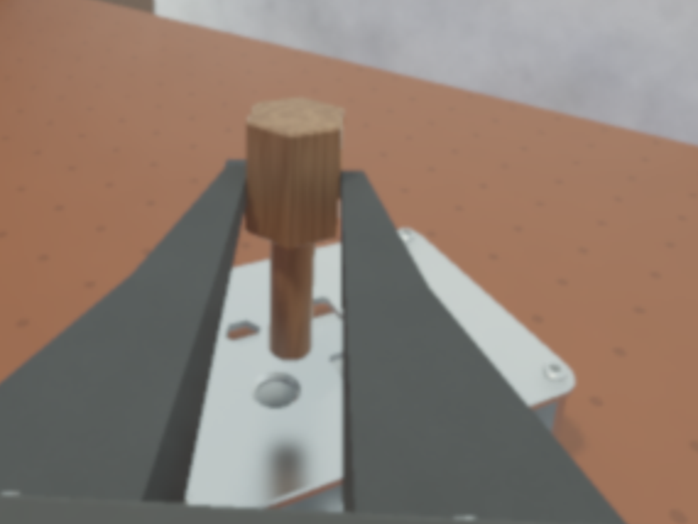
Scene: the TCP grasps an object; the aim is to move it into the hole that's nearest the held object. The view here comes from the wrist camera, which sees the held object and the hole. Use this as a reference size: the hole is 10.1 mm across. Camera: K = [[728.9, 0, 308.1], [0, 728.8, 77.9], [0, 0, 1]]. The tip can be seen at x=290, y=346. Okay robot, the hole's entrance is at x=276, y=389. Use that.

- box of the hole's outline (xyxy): [254, 374, 297, 405]
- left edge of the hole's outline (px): x=254, y=389
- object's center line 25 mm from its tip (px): x=292, y=249
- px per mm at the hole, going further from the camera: 3.1
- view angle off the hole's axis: 48°
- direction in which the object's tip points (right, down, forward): [-0.03, 0.95, 0.31]
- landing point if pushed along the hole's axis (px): x=288, y=403

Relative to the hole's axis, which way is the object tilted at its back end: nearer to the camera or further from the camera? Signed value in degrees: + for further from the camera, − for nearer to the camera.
1

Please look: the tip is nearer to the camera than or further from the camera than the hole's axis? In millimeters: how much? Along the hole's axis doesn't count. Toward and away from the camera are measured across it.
4.3 mm nearer

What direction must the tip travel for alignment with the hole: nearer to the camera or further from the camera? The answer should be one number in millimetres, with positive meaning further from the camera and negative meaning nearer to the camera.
4.3

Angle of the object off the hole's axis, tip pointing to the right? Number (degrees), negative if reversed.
0
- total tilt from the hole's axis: 1°
